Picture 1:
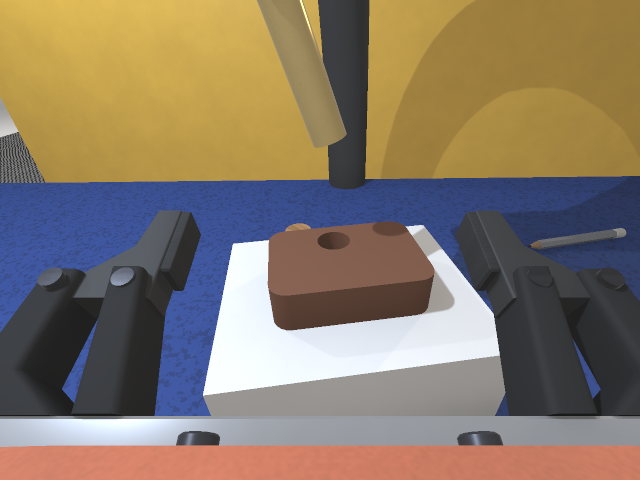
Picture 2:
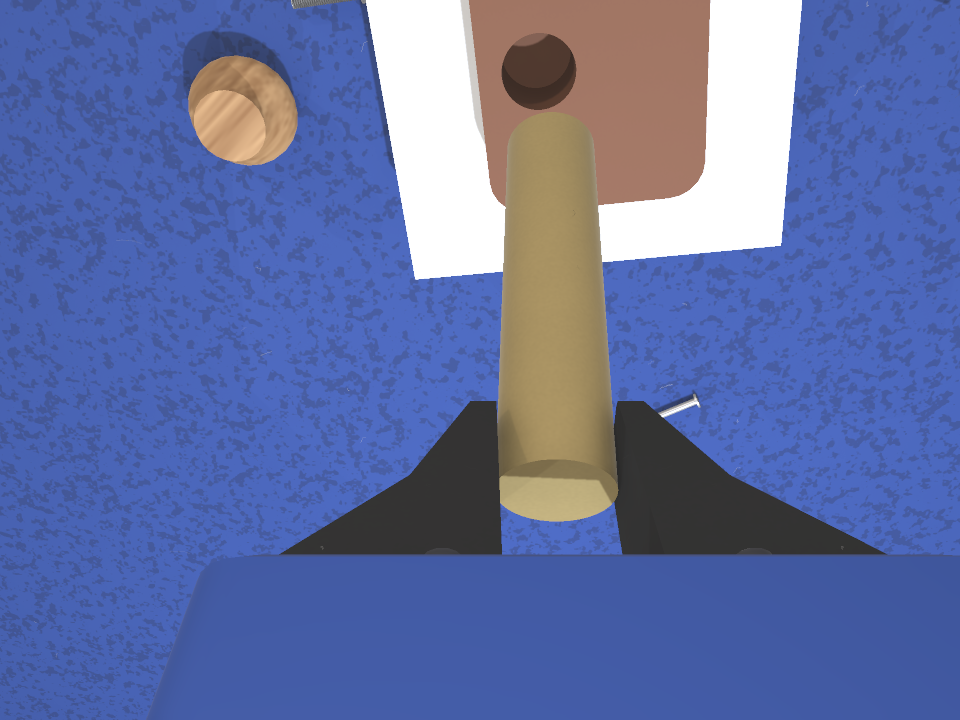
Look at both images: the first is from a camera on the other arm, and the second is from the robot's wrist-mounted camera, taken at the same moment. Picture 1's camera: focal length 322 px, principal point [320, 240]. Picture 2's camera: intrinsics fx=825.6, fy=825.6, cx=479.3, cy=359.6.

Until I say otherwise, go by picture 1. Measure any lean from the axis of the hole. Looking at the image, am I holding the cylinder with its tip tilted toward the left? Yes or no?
No
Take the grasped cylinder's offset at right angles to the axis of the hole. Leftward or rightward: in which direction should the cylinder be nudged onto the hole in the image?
Rightward
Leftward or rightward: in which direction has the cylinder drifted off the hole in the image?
Leftward
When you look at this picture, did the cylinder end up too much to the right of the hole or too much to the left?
left
